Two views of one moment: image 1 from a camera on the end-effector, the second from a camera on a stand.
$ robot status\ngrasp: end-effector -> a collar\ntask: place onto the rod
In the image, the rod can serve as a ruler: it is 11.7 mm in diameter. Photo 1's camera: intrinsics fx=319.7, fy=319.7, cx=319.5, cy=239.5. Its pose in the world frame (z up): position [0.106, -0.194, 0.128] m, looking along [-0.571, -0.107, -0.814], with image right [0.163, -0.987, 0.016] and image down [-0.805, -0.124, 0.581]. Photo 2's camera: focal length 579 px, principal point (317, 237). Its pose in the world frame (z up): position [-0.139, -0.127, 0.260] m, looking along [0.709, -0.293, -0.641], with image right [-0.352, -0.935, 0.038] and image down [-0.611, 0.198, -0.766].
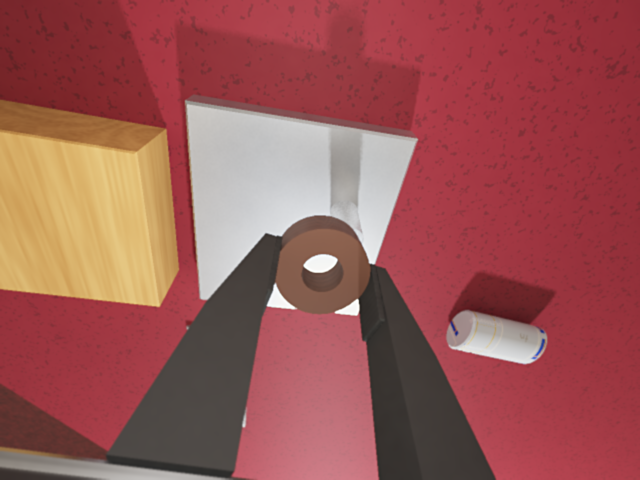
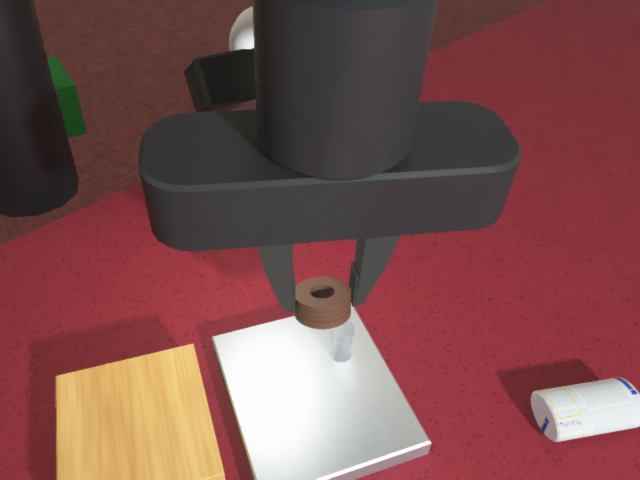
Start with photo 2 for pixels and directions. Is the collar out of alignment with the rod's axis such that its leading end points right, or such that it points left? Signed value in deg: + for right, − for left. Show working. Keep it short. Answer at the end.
Leading end at (322, 312)
10 mm back along its center line: (322, 295)
If it were straight, that would be at (323, 298)
The difference has a component of 1.4 px left
At about 2.05 px/mm, that's 1.4 / 2.05 = 0.7 mm
Its back end leans asin(0.7 / 10) = 4° that way, so its leading end points right
Answer: 4

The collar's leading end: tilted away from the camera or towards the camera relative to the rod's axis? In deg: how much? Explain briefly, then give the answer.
Leading end at (322, 312)
10 mm back along its center line: (322, 295)
If it were straight, that would be at (323, 298)
The difference has a component of 3.2 px away from the camera
At about 1.47 px/mm, that's 3.2 / 1.47 = 2.2 mm
Its back end leans asin(2.2 / 10) = 13° that way, so its leading end points towards the camera
Answer: 13° towards

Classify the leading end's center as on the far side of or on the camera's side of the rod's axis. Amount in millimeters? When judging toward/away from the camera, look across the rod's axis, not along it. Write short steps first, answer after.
Photo 2: leading end at (322, 312), rod at (343, 328)
Photo 1: leading end at (319, 255), rod at (348, 241)
Let g be the gap along the axis, d the offset away from photo 2's camera, and s the offset to the right in photo 2
s ≈ -11.2 mm
In photo 2 it looks 6.4 mm out along the axis: 0.66 g + 0.75 d + 0.02 s = 6.4
In photo 1 it looks 3.3 mm out along the axis: 0.59 g - 0.58 d + 0.57 s = 3.3
Solving: g = 13.5 mm, d = -3.0 mm
Answer: 3.0 mm to the camera's side
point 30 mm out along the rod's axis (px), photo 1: (357, 300)
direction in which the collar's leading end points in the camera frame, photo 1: [-0.08, -0.39, 0.92]
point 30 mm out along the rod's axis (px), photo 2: (347, 286)
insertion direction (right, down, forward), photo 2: [-0.04, 0.77, 0.64]
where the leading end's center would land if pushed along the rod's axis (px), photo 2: (321, 330)
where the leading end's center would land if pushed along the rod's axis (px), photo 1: (318, 232)

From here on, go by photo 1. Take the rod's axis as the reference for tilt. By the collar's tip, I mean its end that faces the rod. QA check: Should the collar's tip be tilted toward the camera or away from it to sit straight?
The tip should be tilted 12° toward the camera.

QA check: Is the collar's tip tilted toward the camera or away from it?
The tip is tilted 12° away from the camera.
